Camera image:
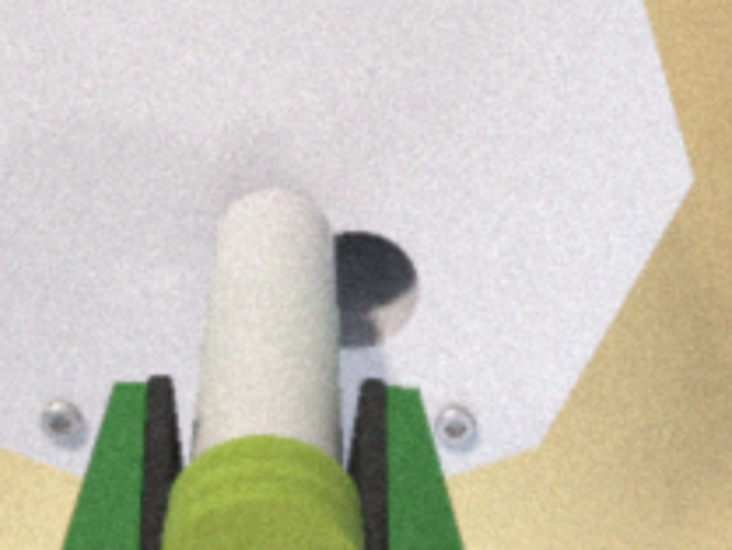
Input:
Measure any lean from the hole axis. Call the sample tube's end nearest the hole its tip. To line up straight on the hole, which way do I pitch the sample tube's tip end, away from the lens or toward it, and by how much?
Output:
Away from the lens, 2°

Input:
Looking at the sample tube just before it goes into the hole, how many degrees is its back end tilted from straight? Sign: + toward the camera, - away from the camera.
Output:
-2°

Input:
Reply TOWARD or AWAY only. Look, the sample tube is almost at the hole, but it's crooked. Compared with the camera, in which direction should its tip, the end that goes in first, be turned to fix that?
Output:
AWAY

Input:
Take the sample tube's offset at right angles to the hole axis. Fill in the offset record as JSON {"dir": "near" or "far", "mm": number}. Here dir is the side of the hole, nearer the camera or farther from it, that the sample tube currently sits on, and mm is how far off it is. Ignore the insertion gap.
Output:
{"dir": "near", "mm": 7}

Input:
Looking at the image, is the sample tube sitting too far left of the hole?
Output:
Yes

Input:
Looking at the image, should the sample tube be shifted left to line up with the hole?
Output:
No
